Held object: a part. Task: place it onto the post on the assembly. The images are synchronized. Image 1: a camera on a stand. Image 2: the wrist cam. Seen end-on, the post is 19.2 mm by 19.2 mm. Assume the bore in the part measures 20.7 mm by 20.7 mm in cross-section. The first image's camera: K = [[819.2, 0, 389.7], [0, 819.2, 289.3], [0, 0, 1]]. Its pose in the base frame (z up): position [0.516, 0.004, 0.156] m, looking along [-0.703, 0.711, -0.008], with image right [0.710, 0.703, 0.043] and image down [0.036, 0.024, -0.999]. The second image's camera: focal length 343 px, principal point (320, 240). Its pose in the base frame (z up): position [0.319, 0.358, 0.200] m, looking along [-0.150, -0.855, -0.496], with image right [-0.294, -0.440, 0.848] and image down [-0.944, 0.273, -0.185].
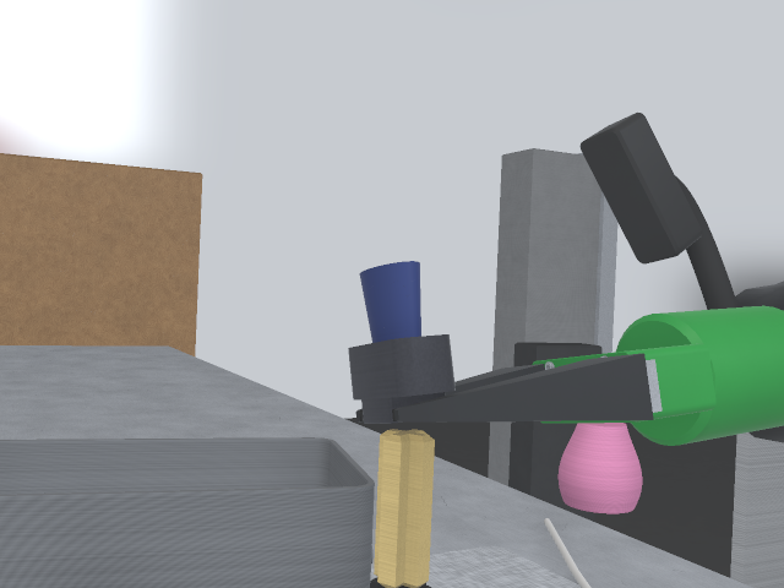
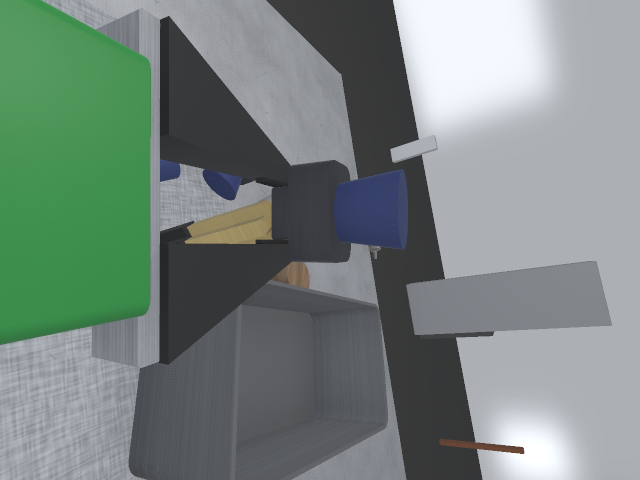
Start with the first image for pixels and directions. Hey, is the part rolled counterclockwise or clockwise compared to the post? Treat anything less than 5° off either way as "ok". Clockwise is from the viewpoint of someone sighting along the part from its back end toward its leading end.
clockwise

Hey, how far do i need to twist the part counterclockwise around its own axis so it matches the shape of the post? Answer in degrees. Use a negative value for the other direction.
27

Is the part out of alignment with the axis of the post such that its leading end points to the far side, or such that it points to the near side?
near side

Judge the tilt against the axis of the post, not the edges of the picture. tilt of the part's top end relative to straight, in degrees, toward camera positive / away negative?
-7°

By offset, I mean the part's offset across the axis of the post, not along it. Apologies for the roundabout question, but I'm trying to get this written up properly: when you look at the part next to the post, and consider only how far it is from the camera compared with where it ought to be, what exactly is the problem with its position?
It's too close to the camera

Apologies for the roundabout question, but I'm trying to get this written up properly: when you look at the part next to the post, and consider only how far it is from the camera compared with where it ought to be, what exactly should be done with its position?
Move it farther from the camera

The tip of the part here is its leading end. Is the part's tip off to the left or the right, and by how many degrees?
The right, 9°

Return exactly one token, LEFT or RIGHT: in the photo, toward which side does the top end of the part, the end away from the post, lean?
LEFT

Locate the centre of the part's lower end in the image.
(405, 420)

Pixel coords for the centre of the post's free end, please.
(407, 432)

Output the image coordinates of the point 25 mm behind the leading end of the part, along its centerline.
(397, 352)

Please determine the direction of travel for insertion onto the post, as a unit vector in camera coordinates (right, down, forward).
[-0.04, 1.00, 0.01]

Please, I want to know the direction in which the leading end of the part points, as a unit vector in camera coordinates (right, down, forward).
[0.10, 0.99, -0.11]

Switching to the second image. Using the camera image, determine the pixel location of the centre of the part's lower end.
(285, 215)

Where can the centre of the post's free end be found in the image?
(275, 219)

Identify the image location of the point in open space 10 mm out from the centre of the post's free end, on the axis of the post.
(292, 214)

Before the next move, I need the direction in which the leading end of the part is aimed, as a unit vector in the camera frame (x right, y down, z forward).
[-0.90, 0.01, 0.44]

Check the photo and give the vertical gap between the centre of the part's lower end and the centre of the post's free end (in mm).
4.7

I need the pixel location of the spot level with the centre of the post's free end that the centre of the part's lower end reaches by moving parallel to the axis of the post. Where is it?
(277, 217)

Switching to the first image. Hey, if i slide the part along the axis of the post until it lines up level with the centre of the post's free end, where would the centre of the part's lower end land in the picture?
(404, 432)
